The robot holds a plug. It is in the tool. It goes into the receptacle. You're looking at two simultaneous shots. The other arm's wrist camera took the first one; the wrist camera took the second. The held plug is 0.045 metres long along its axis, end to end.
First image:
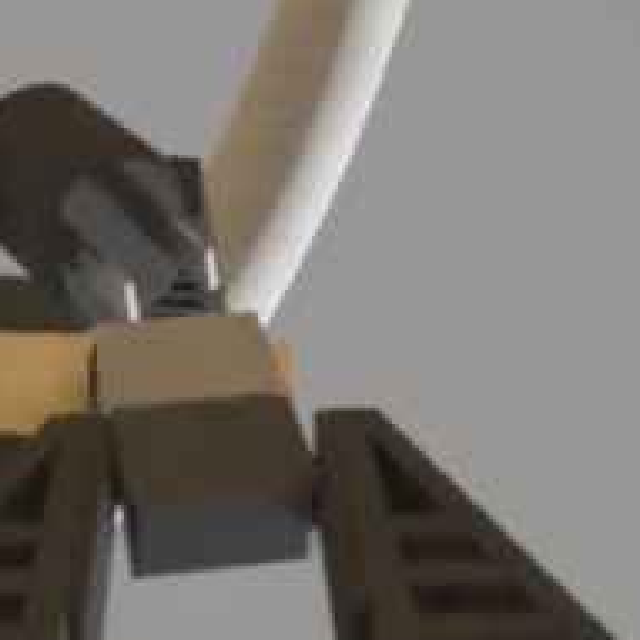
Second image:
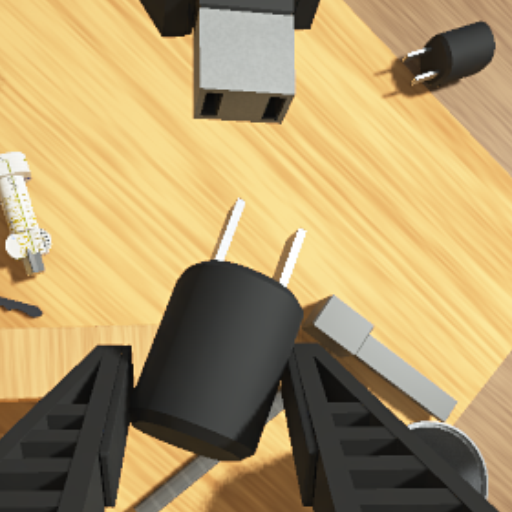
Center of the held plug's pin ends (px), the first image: (172, 286)
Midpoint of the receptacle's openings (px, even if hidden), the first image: (177, 356)
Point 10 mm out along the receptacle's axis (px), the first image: (164, 311)
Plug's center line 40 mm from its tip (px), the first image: (48, 179)
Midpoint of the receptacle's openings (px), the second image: (242, 106)
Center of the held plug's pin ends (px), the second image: (267, 219)
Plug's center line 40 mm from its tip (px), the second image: (195, 414)
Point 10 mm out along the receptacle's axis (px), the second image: (243, 154)
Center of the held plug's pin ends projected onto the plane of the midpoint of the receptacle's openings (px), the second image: (264, 91)
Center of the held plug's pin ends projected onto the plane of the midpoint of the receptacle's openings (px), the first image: (203, 393)

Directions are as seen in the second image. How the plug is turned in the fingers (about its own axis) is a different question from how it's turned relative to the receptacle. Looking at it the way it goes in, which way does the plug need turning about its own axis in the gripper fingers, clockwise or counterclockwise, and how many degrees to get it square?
16° counterclockwise

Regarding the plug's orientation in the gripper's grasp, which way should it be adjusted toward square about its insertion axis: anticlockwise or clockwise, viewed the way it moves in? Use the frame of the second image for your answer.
Anticlockwise

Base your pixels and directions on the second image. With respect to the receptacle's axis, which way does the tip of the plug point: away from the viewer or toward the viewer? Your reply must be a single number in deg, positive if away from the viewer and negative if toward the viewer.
6

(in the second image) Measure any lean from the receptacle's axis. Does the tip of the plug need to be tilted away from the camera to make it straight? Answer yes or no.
no

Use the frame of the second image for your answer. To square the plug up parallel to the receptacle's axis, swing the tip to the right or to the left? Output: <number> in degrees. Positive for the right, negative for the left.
-20

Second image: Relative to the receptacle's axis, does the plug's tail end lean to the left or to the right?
Left

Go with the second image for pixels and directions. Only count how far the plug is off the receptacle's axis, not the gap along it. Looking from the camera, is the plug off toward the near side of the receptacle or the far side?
Near side

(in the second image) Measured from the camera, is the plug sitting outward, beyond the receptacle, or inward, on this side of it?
Inward

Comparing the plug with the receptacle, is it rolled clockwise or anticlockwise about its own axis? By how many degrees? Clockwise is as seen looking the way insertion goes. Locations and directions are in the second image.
Clockwise, 7°

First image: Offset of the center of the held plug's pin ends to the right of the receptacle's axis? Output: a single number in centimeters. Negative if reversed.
0.19

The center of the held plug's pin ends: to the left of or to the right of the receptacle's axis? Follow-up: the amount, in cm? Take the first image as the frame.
Right, 0.19 cm
